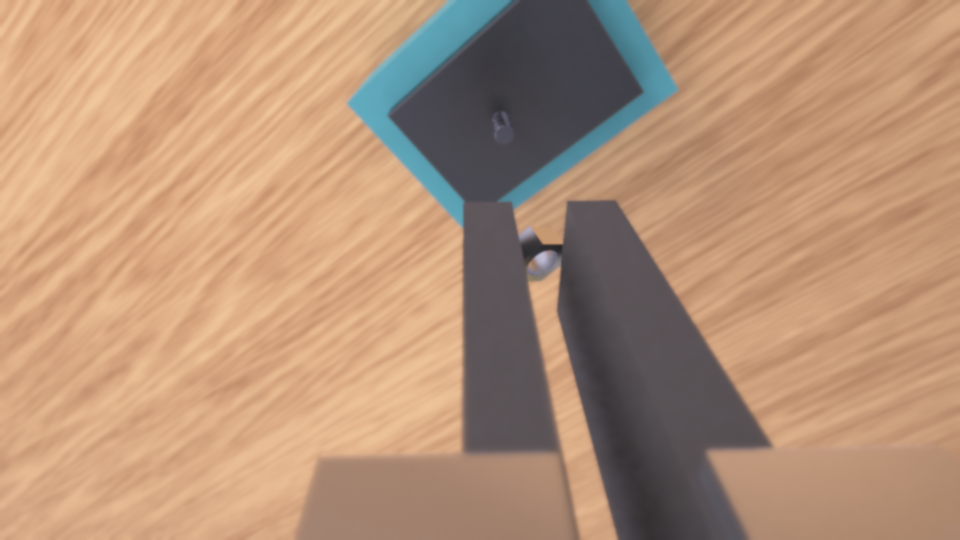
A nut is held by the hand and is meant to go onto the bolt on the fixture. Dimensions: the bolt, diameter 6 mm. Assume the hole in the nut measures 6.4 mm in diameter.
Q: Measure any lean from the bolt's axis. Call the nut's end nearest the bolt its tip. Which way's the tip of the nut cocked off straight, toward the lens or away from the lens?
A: Toward

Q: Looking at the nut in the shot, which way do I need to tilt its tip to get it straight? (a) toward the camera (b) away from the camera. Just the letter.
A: b

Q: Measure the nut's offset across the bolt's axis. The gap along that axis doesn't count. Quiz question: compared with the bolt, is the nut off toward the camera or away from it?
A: Away from it

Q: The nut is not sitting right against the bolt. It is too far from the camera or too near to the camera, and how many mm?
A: Too far from the camera, by 1.6 mm.

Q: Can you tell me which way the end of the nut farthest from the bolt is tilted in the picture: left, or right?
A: Right

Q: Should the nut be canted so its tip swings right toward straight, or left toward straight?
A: Right

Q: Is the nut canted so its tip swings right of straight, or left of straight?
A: Left
